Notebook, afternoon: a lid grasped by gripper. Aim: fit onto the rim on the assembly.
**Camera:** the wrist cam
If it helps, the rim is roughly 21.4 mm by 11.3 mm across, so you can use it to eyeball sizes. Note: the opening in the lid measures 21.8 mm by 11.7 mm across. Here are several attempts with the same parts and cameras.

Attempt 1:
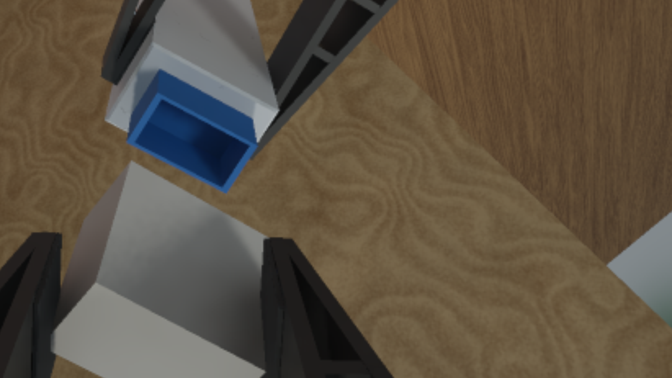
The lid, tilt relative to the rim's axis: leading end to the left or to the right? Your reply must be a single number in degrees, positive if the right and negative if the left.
7.5

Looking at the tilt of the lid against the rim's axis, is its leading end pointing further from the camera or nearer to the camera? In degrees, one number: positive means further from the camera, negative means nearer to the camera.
-11.7

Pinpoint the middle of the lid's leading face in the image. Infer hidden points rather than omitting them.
[177, 227]

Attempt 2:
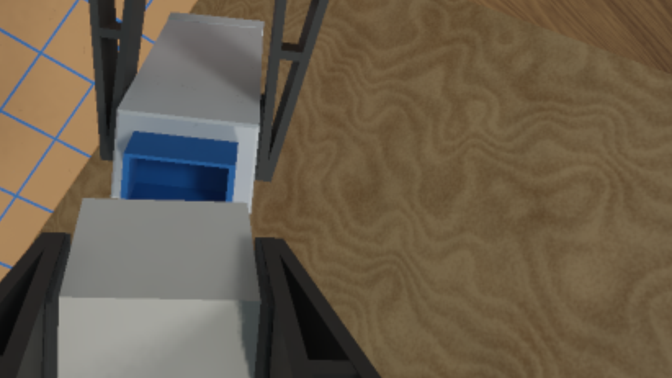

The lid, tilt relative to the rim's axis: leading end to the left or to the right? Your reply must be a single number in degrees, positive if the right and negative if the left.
-7.4

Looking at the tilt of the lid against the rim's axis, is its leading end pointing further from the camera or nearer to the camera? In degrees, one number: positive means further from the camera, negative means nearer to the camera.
-4.0

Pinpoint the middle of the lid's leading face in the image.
[163, 241]

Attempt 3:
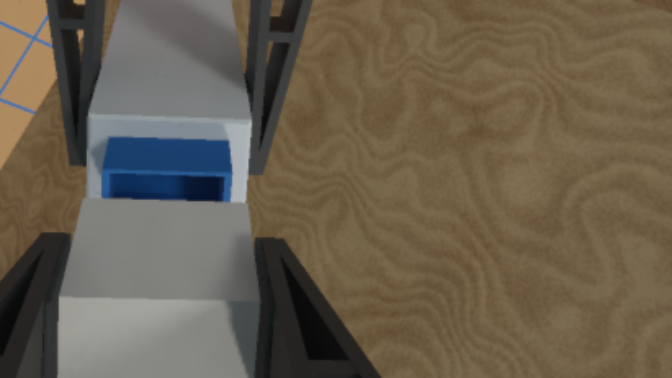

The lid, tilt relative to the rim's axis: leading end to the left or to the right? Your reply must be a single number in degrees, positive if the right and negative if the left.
0.1

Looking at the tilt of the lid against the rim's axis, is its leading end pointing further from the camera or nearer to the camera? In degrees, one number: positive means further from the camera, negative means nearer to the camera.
-0.1

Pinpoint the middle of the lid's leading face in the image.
[164, 241]

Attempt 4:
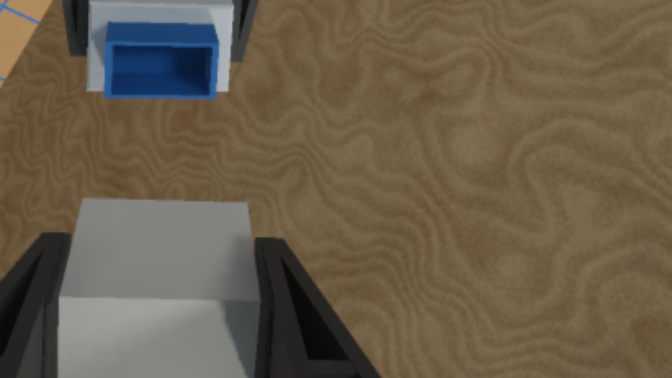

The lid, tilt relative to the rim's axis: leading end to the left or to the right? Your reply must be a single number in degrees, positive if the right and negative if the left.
3.6

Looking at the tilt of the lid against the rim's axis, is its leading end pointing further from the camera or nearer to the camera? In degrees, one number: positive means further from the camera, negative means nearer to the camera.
0.3

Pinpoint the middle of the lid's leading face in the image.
[163, 241]
